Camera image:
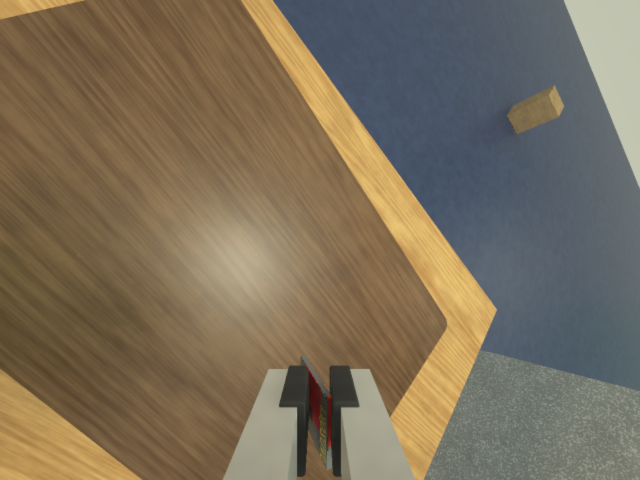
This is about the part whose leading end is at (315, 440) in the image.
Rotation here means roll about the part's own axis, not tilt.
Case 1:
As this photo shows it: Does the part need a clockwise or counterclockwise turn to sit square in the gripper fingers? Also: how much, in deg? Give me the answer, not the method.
25.1° clockwise

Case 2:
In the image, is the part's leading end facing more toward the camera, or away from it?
Away

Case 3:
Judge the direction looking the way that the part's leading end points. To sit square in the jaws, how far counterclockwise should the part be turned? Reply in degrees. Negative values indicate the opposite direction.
-25.1
